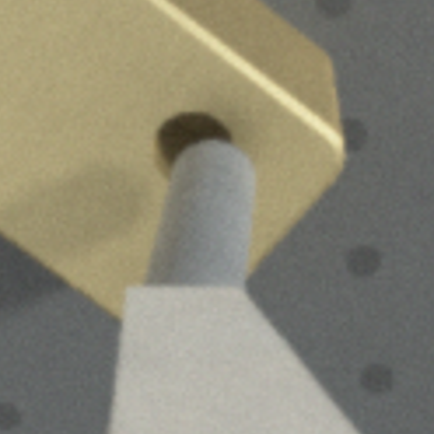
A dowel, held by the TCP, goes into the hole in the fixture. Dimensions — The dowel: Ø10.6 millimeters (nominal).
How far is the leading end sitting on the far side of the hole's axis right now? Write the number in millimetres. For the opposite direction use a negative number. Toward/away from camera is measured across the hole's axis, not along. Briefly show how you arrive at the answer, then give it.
Leading end at [213, 178], hole at [193, 150]
Gap along the axis ≈ 8.8 mm
Pushed straight in, it lands at [216, 156]
Its miss has a component of 2.1 px away from the camera
Scale that way ≈ 7.26 px/mm
Offset = 2.1 / 7.26 = 0.3 mm
So: 0.3
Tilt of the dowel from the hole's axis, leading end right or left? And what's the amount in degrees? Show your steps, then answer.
Leading end at [213, 178]
20 mm back along its center line: [202, 243]
If it were straight, that would be at [206, 237]
The difference has a component of 3.6 px left
At about 8.93 px/mm, that's 3.6 / 8.93 = 0.4 mm
Its tail end leans asin(0.4 / 20) = 1° that way, so its leading end points right
So: Right, 1 deg
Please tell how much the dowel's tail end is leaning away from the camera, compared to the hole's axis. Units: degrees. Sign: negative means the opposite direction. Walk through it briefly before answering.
Leading end at [213, 178]
20 mm back along its center line: [202, 243]
If it were straight, that would be at [206, 237]
The difference has a component of 6.8 px away from the camera
At about 8.24 px/mm, that's 6.8 / 8.24 = 0.8 mm
Its tail end leans asin(0.8 / 20) = 2° that way, so its leading end points toward the camera
So: 2
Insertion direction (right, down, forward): [0.14, -0.39, 0.91]
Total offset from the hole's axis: 3.2 mm
